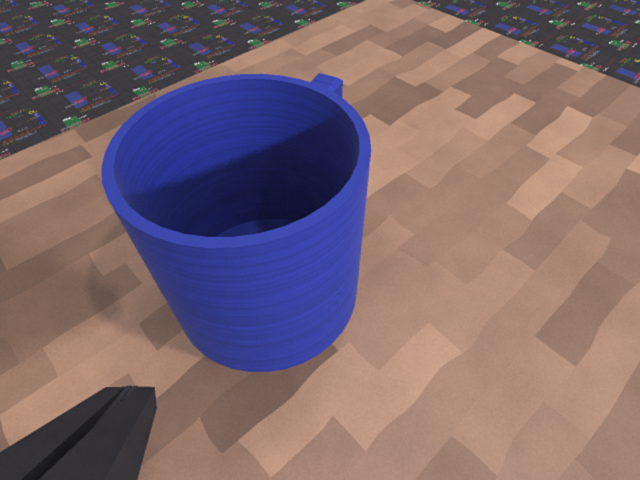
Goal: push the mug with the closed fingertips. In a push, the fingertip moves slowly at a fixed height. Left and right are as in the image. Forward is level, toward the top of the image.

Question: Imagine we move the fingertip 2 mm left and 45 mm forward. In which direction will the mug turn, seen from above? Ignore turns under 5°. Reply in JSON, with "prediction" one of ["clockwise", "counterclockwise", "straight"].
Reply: {"prediction": "clockwise"}

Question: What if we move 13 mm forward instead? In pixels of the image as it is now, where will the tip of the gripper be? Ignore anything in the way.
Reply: [145, 352]

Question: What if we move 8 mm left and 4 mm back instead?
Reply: [102, 408]
